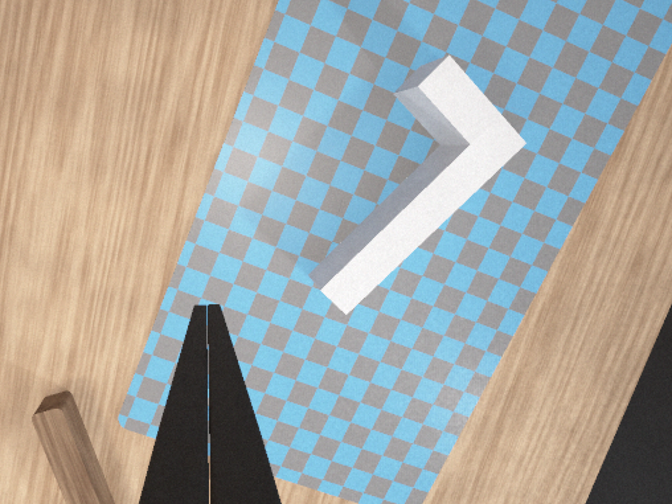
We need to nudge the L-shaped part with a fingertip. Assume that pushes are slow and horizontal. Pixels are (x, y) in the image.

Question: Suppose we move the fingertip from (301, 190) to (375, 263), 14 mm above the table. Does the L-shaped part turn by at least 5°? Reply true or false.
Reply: true
